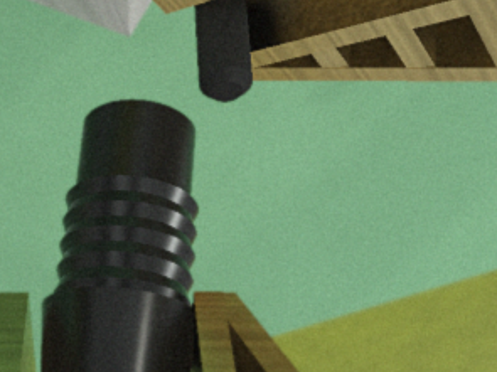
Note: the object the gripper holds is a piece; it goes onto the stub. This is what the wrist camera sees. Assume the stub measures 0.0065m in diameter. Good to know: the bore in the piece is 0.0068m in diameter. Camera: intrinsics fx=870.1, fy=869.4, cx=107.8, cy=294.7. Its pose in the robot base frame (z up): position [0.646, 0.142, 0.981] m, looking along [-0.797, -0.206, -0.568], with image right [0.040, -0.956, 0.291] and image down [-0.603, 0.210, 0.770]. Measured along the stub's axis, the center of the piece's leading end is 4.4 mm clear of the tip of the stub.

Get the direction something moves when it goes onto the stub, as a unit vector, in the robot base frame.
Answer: [0.20, -0.28, -0.94]

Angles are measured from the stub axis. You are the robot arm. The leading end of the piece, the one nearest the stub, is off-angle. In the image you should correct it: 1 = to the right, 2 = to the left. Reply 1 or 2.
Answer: 2

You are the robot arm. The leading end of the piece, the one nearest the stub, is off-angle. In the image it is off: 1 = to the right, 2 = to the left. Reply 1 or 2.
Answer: 1

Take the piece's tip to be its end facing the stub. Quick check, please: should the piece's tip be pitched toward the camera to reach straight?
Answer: No

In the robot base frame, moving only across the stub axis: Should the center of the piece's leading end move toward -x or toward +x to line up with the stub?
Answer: +x

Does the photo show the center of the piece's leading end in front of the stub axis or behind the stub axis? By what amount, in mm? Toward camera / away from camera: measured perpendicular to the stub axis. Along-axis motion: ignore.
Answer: behind, 0.1 mm
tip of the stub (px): (226,92)
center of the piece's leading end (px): (139,128)
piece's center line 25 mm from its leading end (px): (119,328)
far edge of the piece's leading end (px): (144,155)
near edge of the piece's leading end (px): (134,97)
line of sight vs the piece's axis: 60°
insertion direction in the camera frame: [0.00, -0.90, 0.43]
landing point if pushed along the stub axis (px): (139,98)
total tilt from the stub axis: 9°
